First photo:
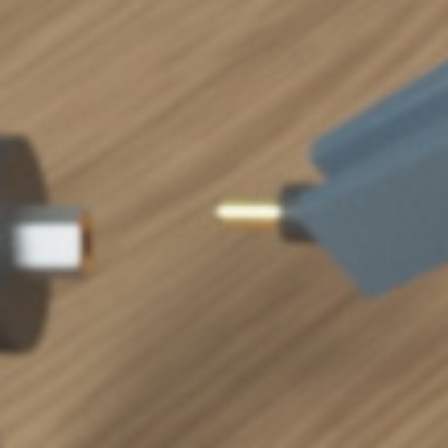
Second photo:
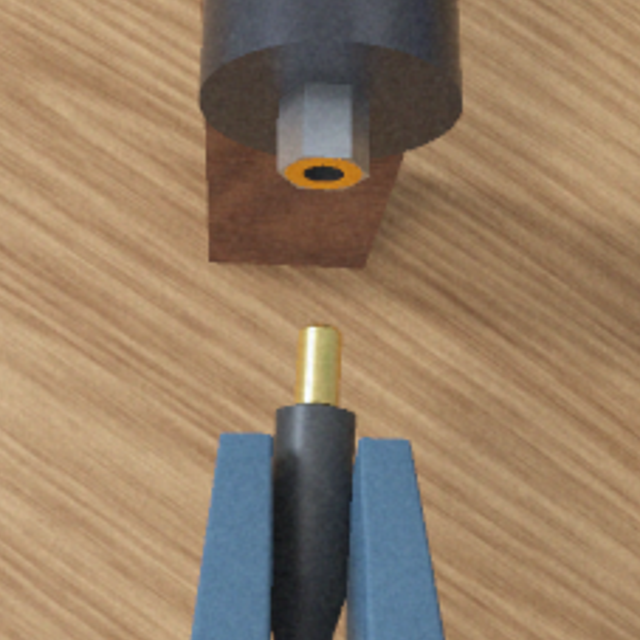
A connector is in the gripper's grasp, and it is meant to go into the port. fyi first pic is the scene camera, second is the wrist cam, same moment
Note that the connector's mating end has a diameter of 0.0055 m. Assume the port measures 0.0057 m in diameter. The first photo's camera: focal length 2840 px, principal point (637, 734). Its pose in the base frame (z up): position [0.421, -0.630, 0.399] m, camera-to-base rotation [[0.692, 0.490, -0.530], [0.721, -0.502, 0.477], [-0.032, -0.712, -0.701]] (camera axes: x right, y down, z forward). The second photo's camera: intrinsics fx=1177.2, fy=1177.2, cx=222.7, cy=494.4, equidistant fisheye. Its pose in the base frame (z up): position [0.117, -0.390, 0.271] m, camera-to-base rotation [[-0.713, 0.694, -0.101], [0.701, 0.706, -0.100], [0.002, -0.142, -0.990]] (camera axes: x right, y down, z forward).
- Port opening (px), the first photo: (86, 242)
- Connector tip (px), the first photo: (219, 212)
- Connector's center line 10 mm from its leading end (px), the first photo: (278, 213)
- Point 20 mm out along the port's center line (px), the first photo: (203, 242)
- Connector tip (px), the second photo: (320, 327)
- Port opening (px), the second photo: (323, 173)
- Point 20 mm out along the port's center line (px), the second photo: (321, 314)
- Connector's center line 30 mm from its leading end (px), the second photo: (306, 569)
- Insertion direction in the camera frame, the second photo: [0.04, -0.99, 0.14]
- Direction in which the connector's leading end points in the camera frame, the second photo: [0.07, -0.99, 0.15]
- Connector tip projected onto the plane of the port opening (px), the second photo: (323, 153)
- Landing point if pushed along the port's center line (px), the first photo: (78, 211)
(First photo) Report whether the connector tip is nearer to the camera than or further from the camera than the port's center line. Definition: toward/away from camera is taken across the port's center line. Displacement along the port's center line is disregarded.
Nearer
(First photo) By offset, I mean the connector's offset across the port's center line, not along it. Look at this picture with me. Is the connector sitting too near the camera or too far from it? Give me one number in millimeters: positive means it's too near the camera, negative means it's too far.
+4.1 mm
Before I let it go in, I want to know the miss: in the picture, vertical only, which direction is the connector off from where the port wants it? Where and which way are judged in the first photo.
Up
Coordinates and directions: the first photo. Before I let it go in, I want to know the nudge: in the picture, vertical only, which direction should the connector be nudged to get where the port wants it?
Down
